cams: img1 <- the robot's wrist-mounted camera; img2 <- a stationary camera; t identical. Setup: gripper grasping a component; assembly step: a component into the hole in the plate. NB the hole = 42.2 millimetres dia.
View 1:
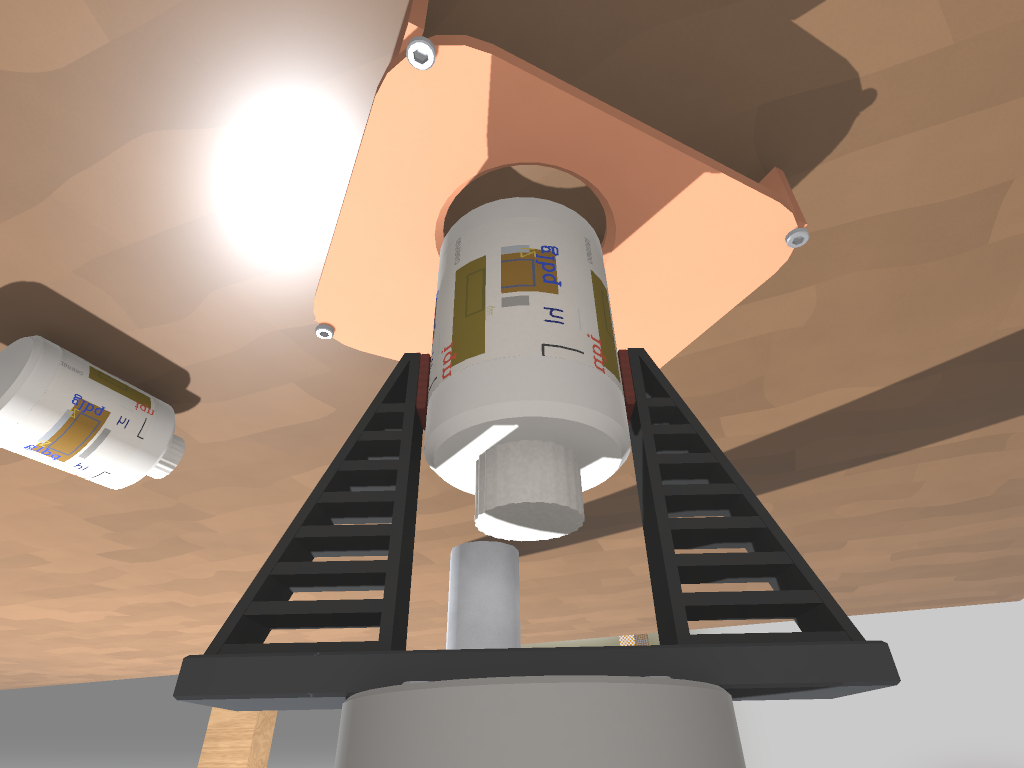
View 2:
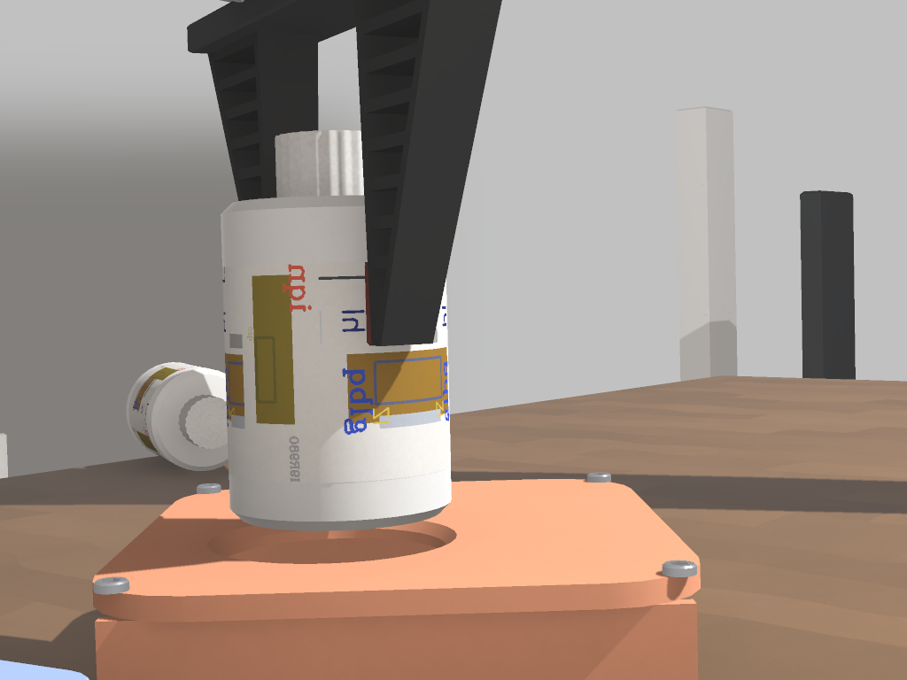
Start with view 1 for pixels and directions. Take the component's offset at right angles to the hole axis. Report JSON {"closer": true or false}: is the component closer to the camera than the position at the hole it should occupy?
{"closer": false}

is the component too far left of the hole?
yes

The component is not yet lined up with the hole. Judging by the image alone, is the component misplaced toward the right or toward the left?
Toward the left
